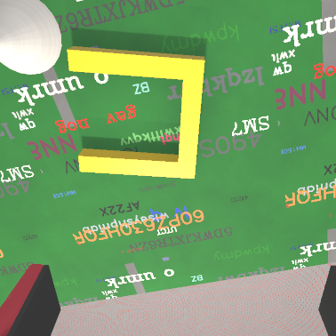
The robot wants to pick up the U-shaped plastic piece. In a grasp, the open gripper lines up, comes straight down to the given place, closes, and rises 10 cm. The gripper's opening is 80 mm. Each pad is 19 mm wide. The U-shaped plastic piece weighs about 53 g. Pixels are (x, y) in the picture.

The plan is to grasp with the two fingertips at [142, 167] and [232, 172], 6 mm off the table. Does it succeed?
No.
